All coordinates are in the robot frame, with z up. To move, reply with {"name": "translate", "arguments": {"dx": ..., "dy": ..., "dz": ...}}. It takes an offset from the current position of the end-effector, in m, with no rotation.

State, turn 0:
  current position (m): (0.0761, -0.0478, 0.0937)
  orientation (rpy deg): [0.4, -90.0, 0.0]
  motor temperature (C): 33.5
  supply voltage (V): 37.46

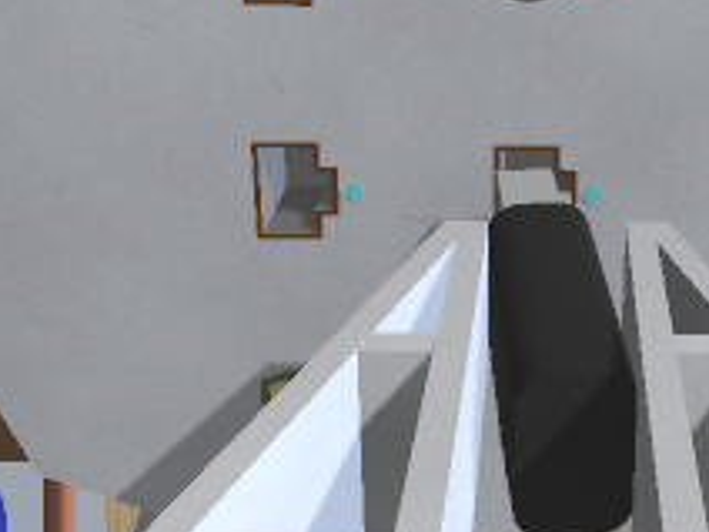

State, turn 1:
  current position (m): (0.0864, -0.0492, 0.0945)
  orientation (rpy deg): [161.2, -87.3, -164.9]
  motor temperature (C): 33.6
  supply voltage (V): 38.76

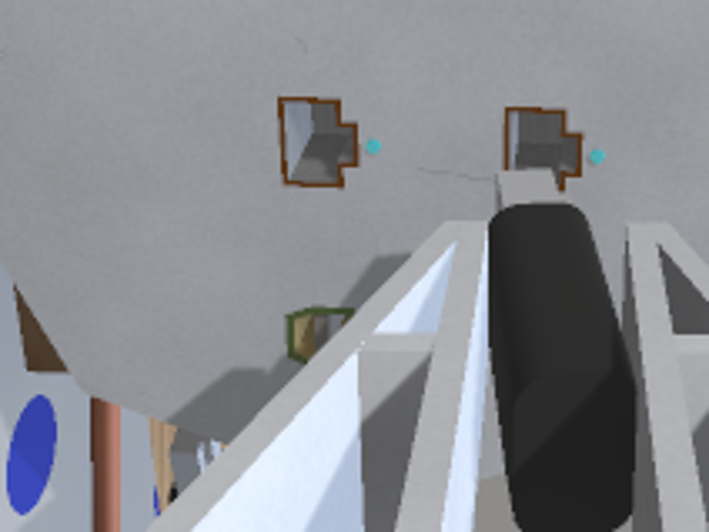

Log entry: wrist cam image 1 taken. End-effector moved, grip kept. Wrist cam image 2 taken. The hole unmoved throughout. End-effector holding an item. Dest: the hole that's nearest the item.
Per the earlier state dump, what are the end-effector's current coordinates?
(0.0864, -0.0492, 0.0945)
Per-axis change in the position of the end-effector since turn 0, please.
(0.0103, -0.0014, 0.0008)
